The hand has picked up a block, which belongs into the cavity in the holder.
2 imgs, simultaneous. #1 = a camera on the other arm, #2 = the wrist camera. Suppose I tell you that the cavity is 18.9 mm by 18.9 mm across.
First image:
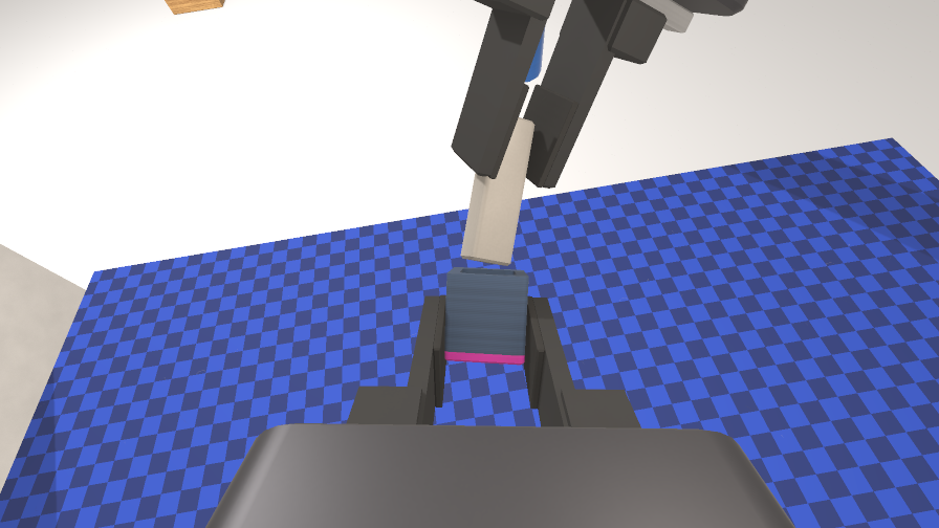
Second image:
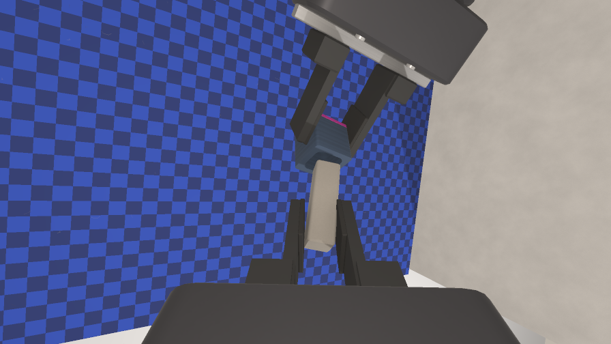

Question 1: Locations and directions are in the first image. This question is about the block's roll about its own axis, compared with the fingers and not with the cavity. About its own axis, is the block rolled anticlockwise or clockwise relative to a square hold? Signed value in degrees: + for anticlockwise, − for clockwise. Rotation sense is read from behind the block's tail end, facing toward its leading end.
-11

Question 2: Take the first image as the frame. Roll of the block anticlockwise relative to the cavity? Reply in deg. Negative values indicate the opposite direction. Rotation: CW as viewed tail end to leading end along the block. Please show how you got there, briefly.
Across its leading end, its midline runs from (467, 259) to (500, 265)
Matched to the cavity, that would run from (466, 259) to (502, 265)
So it's rolled about 22° anticlockwise
Final answer: 22

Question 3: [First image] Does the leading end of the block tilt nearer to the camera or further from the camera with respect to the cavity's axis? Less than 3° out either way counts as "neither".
Nearer

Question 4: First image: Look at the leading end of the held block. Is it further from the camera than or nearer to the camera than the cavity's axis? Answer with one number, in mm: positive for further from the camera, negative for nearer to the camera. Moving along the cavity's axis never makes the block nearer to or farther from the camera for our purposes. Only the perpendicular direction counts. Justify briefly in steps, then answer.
The first image: leading end at (484, 262), cavity at (488, 271)
The second image: leading end at (326, 167), cavity at (323, 163)
Let g be the gap along the axis, d the offset away from the first image's camera, and s the offset to the right in the first image
s ≈ -1.4 mm
In the first image it looks 3.2 mm out along the axis: 1.0 g + 0.09 d = 3.2
In the second image it looks 1.8 mm across the axis (right is positive): -0.61 d - 0.8 s = 1.8
Solving: g = 3.3 mm, d = -1.1 mm
Final answer: -1.1

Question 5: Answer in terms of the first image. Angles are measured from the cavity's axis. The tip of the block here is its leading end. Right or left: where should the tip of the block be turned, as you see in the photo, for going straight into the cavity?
right
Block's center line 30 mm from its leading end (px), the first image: (499, 176)
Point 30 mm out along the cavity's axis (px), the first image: (492, 184)
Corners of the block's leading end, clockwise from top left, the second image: (318, 159), (339, 163), (333, 174), (314, 170)
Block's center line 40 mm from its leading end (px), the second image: (320, 229)
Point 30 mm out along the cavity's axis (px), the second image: (326, 207)
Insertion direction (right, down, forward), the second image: [-0.03, -0.82, 0.57]
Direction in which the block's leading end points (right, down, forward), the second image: [0.13, -0.82, 0.56]
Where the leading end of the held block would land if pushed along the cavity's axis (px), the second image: (325, 163)
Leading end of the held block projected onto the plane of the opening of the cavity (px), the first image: (484, 271)
